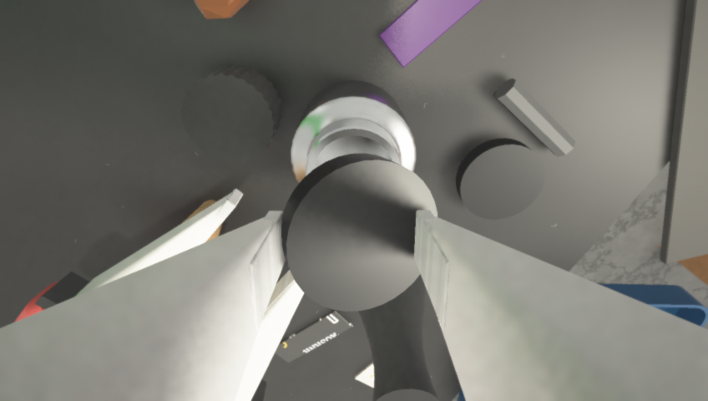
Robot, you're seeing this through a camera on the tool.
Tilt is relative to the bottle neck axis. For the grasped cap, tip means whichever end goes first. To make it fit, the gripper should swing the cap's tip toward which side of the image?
Right
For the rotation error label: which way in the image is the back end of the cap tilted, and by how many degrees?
Right, 20°
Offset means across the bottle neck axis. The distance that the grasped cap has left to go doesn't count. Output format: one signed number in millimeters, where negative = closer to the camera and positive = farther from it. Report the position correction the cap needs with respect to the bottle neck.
3.0
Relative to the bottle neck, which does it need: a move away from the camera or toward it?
away
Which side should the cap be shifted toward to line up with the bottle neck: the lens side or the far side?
the far side
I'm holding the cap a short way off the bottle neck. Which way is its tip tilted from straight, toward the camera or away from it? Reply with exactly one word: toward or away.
away
